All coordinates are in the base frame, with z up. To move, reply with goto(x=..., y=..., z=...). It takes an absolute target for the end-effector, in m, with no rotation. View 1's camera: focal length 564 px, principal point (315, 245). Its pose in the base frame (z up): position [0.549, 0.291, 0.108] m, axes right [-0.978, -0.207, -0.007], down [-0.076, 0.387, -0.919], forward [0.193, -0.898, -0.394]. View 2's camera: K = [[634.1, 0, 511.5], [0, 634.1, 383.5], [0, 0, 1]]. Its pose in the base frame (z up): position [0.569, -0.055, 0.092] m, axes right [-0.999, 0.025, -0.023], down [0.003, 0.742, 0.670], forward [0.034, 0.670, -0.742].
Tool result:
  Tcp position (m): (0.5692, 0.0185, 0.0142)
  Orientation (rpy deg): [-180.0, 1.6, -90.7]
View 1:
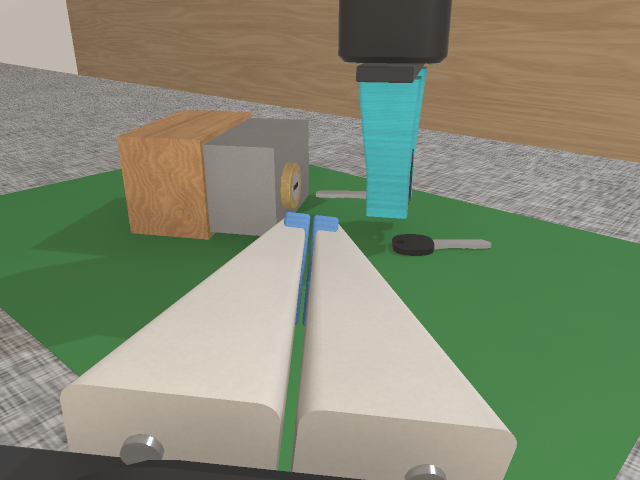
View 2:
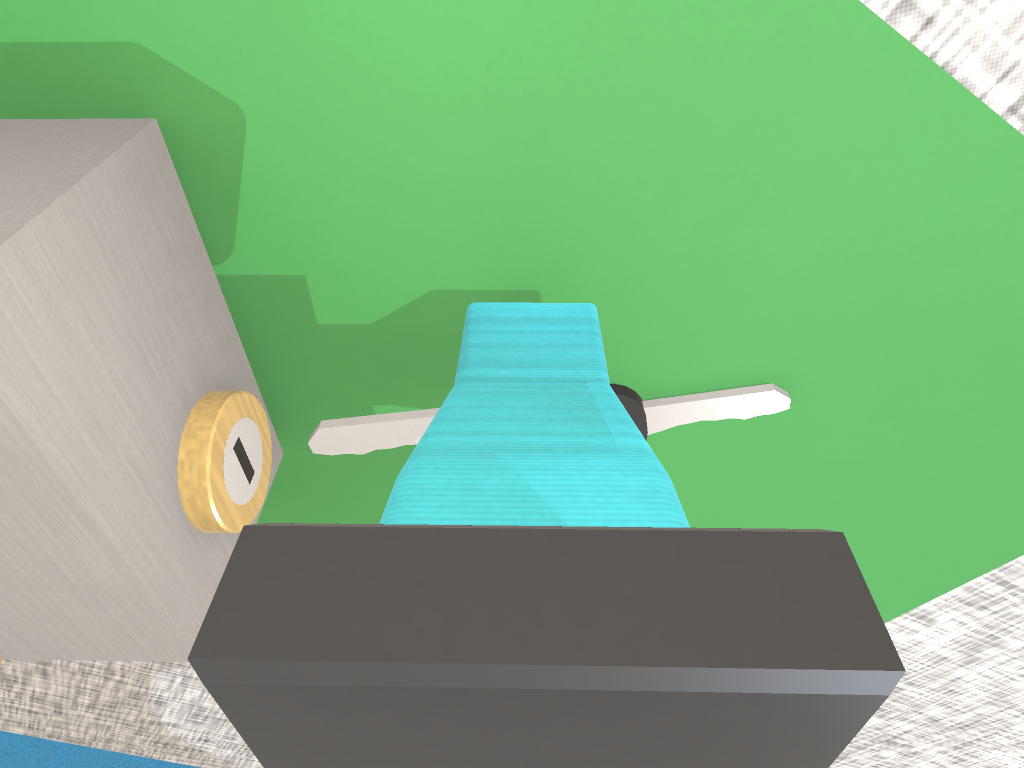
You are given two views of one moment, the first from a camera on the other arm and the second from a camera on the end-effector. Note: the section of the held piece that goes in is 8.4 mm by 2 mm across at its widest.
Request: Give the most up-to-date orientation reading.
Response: [-180.0, 1.6, -90.7]

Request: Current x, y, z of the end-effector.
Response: (0.5692, 0.0185, 0.0142)

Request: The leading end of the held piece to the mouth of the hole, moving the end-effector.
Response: goto(x=0.5796, y=0.0185, z=0.0179)

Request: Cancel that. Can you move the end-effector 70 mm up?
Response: goto(x=0.5692, y=0.0185, z=0.0842)
